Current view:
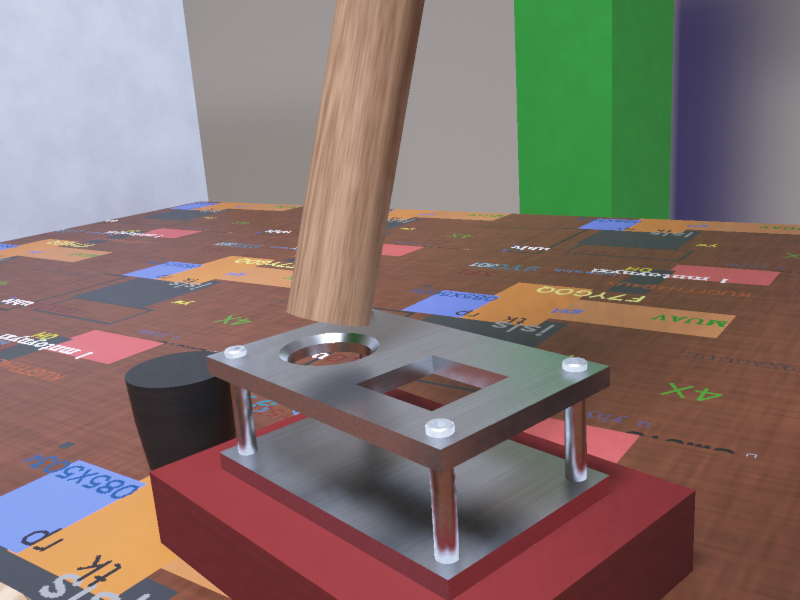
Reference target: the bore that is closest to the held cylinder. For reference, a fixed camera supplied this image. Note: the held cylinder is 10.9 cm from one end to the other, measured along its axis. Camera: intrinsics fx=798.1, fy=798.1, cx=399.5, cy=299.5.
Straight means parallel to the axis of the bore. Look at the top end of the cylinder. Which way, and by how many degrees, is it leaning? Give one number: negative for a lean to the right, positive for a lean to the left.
-15°
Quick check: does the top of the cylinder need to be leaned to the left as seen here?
Yes.
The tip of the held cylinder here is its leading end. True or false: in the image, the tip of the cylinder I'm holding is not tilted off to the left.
False
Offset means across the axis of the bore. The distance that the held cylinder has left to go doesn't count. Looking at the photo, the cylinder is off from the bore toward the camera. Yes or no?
Yes
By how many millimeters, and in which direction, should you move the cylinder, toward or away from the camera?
5.5 mm away from the camera
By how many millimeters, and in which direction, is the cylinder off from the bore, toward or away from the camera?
5.5 mm toward the camera
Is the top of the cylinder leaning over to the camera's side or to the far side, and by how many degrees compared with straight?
To the far side, 9 degrees.
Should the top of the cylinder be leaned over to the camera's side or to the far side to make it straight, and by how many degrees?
To the camera's side, 9 degrees.
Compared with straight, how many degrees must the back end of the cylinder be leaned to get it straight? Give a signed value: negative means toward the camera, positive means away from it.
-9°
